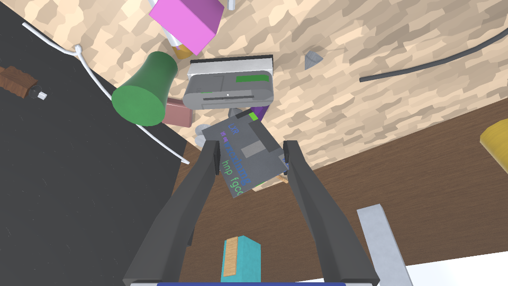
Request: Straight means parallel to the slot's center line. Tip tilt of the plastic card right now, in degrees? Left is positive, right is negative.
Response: +25°
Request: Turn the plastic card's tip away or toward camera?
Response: toward
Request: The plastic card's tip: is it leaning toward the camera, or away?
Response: away
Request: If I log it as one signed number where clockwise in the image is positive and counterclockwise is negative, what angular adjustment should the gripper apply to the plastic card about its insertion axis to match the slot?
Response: 6°
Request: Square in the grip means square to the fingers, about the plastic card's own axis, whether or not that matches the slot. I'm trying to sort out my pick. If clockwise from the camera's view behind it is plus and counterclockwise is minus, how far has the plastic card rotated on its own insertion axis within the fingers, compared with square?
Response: -12°
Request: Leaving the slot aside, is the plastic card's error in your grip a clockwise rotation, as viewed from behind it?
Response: No
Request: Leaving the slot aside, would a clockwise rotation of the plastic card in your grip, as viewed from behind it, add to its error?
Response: No
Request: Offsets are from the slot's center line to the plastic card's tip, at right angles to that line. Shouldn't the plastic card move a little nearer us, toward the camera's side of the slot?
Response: Yes
